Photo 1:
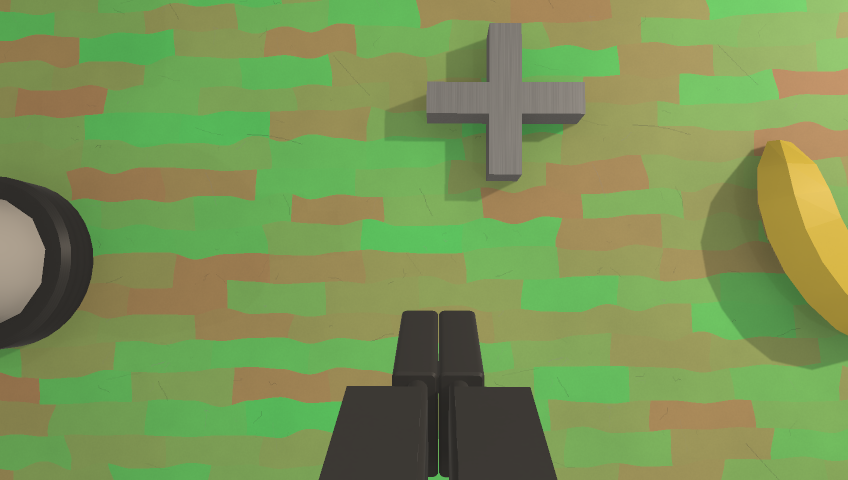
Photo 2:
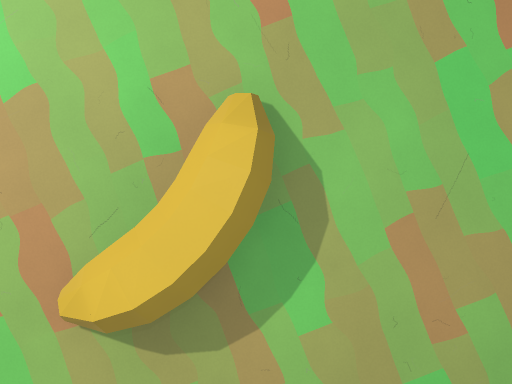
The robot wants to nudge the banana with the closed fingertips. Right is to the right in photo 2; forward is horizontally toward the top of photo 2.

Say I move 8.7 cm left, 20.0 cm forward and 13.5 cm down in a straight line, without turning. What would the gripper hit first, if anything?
The banana
